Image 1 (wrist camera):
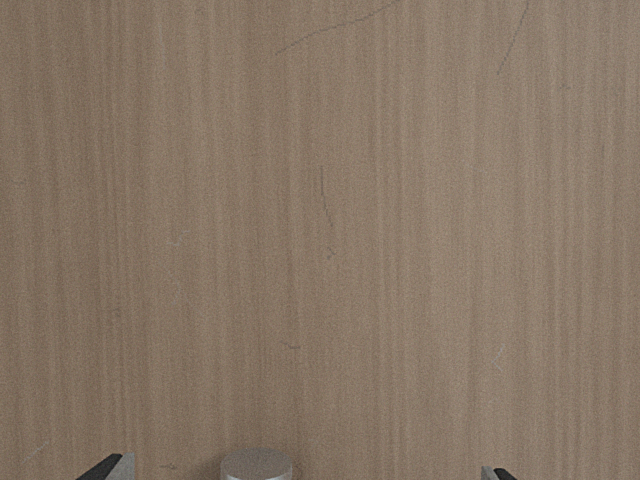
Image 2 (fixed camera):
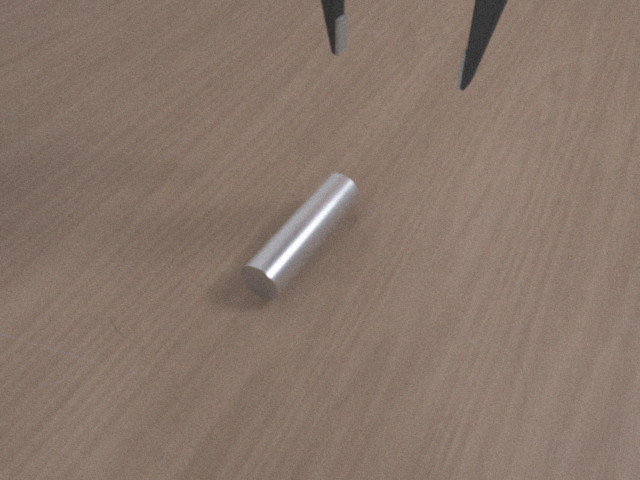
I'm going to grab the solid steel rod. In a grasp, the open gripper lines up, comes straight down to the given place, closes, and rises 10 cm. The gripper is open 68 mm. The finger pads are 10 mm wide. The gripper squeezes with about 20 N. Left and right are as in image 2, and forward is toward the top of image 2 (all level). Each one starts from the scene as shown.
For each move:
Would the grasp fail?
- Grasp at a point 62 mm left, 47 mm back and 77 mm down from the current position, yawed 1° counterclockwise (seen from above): No
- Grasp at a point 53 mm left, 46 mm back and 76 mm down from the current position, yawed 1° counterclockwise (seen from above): No
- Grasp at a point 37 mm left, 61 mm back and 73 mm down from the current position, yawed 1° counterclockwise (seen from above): No
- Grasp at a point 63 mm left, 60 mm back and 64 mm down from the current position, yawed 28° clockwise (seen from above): Yes
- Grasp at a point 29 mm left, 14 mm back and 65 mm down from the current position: Yes
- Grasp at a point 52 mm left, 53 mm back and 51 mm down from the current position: Yes
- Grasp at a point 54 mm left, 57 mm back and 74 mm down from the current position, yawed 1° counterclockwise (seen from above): No
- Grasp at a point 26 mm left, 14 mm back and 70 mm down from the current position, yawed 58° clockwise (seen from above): Yes
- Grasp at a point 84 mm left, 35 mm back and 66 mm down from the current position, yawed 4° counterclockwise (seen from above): Yes
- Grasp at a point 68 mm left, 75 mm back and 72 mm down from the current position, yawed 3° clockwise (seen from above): No
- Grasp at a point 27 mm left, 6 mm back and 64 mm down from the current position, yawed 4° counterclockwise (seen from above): Yes
